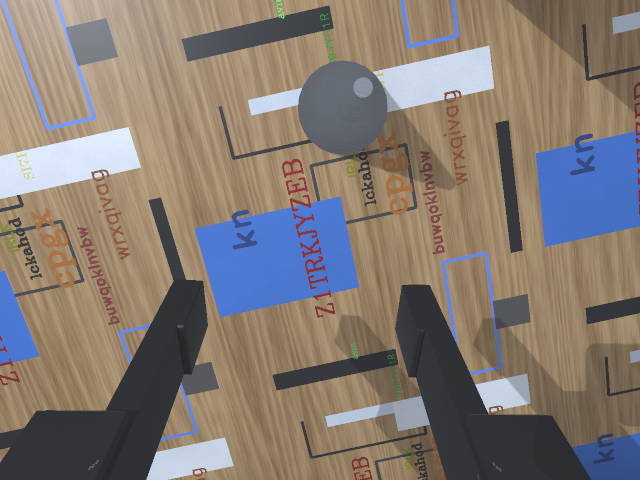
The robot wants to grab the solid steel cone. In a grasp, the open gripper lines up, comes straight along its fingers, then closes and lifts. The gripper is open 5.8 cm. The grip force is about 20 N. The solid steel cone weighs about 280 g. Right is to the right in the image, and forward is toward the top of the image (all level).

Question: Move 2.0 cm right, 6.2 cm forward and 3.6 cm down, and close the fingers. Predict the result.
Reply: It's held firmly, and lifts cleanly.

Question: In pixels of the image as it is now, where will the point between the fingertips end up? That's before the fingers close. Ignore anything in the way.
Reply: (358, 102)

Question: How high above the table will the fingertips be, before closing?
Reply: 4.5 cm

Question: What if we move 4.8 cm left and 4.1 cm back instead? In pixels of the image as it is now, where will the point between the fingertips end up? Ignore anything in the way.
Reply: (153, 426)

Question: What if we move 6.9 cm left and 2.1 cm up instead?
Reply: (25, 339)
